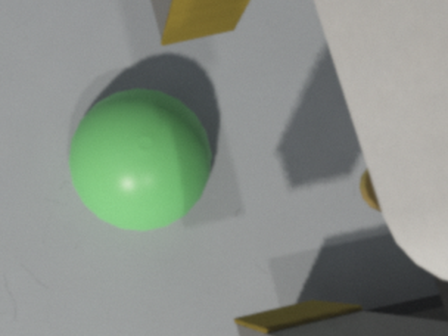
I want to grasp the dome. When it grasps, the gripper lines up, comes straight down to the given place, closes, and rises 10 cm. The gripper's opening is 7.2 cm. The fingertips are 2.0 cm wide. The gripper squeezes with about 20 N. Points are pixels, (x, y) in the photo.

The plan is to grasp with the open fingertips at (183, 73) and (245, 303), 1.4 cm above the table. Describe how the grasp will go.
It slips out as the fingers close.
